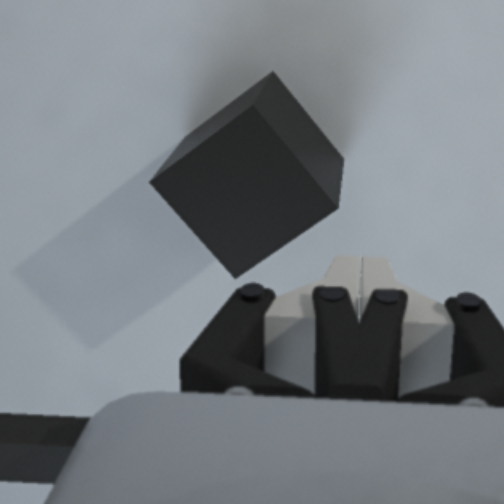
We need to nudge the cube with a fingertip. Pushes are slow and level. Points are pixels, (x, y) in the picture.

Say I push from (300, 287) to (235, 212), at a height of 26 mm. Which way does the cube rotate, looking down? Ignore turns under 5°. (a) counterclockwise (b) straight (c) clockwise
c
